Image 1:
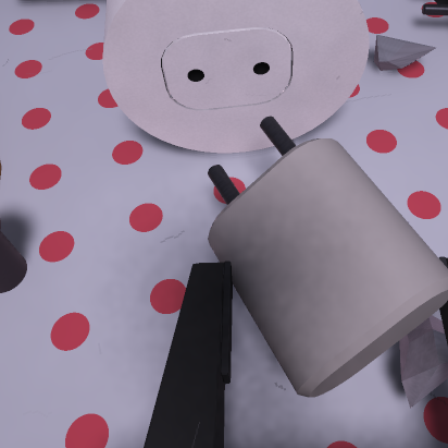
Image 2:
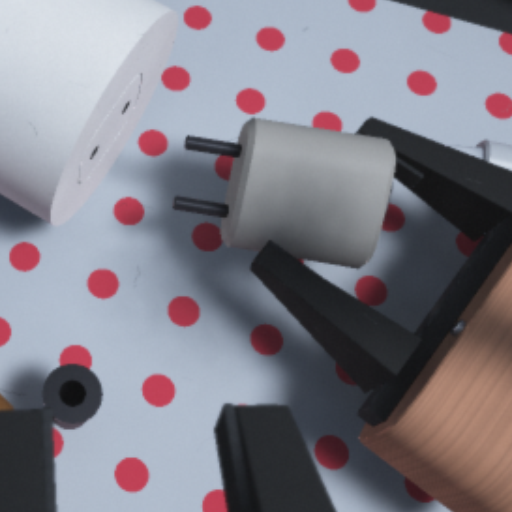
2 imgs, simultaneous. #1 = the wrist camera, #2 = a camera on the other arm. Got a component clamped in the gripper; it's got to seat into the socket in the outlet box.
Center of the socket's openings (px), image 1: (228, 72)
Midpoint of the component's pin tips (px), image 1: (239, 145)
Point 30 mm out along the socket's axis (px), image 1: (240, 153)
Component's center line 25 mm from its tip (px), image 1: (290, 216)
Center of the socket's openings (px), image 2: (110, 129)
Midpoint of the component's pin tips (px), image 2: (179, 172)
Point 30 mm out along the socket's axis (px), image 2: (193, 176)
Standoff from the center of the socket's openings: 25 mm
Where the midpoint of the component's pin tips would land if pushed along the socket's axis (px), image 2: (110, 133)
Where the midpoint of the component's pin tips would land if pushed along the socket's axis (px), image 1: (230, 78)

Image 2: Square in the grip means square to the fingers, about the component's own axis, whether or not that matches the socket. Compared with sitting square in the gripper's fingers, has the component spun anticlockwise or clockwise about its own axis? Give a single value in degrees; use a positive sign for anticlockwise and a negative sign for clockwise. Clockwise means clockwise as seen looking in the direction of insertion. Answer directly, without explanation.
30

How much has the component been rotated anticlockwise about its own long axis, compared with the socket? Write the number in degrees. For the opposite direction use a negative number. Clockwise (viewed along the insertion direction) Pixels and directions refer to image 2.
31

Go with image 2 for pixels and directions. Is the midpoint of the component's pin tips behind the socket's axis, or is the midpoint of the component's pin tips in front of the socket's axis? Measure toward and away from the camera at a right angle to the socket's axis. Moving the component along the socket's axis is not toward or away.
Behind

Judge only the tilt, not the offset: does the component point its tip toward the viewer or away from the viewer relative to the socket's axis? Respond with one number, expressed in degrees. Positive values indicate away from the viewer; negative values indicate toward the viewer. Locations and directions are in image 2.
-11

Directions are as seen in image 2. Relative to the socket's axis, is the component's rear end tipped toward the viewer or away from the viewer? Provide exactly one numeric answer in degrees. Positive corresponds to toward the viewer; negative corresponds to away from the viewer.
-11

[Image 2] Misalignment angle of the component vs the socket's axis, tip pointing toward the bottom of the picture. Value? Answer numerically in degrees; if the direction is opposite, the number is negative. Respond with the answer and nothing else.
20
